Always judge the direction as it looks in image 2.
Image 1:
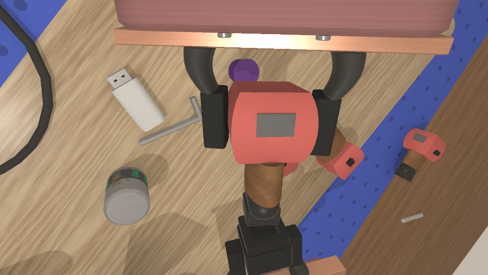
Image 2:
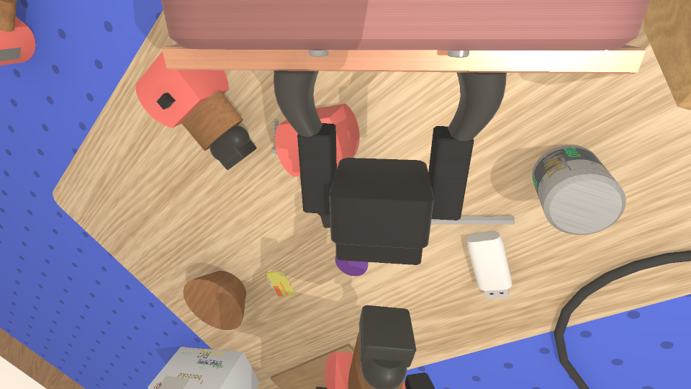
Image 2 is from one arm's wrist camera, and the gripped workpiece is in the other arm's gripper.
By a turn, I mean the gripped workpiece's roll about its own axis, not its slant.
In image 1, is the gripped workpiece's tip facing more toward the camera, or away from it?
Away
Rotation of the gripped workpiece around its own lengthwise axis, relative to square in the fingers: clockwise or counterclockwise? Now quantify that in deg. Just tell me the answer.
Clockwise, 13 deg
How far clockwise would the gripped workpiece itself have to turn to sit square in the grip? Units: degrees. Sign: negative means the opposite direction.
-13
